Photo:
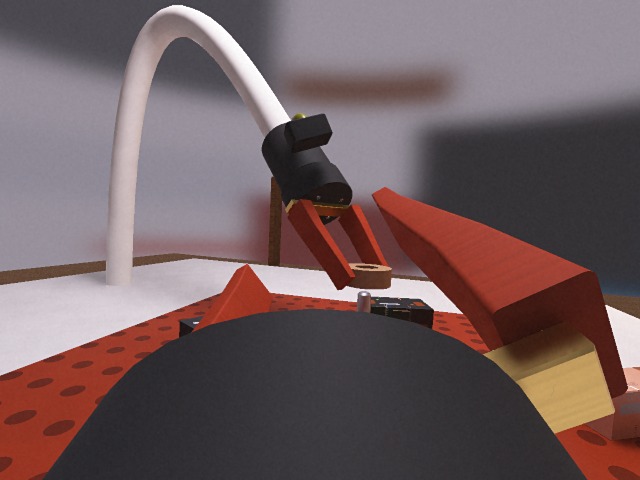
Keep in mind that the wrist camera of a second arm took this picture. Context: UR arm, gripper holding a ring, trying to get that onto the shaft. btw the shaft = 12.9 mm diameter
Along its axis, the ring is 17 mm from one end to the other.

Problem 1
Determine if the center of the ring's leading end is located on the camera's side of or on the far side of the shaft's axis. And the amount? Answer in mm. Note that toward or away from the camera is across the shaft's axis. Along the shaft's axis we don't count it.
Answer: Hard to tell from this view: probably between 9.0 mm to the camera's side and 10.0 mm to the far side. A closer look or another angle would help.
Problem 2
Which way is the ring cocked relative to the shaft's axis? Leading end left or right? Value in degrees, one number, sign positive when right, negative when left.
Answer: 0
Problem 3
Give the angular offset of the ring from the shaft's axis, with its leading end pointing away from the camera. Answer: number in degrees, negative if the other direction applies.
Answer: 0
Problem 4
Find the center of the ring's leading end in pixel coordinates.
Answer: [365, 284]
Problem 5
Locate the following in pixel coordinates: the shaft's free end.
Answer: [364, 292]
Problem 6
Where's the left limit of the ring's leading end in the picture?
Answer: [341, 282]
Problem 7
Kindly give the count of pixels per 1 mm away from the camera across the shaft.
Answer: 0.2
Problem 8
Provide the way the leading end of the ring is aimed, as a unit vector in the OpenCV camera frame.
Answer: [-0.05, 1.00, 0.06]
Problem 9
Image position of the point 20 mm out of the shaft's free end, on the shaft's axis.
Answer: [365, 271]
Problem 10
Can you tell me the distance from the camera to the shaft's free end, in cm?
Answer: 29.9 cm
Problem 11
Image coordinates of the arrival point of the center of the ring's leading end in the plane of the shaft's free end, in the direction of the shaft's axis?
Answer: [365, 291]
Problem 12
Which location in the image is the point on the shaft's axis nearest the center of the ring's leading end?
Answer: [364, 284]
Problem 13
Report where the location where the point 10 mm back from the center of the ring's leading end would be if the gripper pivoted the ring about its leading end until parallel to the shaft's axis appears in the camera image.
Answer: [366, 273]
